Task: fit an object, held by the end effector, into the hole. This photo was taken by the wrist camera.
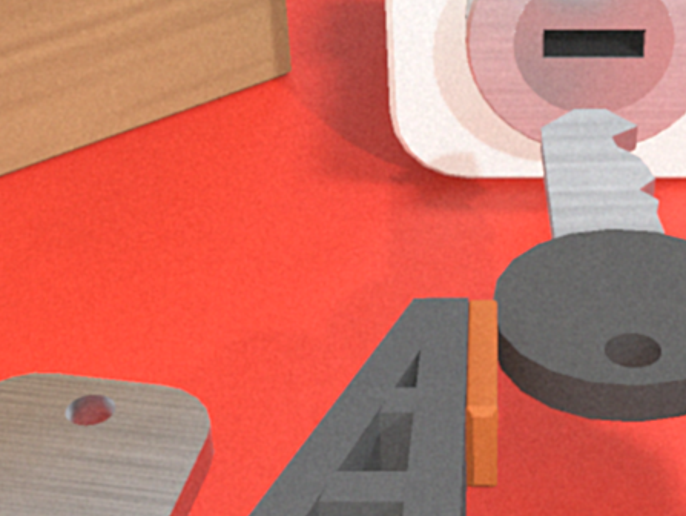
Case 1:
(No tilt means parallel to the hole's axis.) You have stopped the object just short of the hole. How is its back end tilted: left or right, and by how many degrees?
Right, 2°

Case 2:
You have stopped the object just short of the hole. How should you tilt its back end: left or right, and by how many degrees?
Left, 2°

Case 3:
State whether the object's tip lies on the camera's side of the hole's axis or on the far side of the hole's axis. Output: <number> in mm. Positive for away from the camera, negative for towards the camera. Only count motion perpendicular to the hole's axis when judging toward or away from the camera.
1.1

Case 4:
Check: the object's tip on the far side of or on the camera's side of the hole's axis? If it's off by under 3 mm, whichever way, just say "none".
none

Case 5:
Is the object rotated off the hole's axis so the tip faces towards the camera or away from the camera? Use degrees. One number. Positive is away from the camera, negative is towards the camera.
0

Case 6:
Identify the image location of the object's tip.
(588, 121)

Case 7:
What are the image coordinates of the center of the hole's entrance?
(593, 43)

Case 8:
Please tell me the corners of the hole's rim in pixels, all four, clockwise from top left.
(542, 28), (645, 28), (644, 57), (542, 57)

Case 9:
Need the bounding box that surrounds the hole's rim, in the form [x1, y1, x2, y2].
[542, 28, 645, 57]

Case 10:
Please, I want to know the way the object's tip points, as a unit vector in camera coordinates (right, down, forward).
[-0.04, -0.61, 0.79]

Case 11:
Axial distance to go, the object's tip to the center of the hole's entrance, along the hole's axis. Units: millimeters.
12.1 mm

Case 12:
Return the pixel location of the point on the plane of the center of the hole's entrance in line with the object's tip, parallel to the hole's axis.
(583, 54)

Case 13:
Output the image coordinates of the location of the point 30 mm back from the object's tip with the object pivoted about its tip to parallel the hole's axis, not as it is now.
(607, 328)
